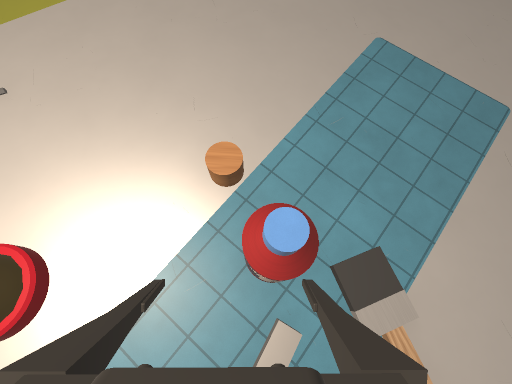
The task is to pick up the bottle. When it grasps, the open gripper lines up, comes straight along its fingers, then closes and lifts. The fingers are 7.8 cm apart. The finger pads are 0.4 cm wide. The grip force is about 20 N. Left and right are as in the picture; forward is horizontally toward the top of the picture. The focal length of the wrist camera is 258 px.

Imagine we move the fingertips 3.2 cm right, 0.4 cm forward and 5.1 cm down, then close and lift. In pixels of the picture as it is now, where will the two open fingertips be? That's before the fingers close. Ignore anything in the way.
[228, 277] and [330, 277]

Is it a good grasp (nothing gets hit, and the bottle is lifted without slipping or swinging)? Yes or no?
No

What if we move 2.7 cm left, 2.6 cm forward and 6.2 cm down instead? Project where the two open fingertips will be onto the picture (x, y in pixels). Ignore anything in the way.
[159, 250] and [253, 250]

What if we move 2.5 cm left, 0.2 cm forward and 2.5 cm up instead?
[96, 277] and [258, 277]

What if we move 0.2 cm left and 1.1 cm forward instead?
[164, 262] and [297, 263]

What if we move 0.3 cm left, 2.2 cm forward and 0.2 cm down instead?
[166, 244] and [294, 245]
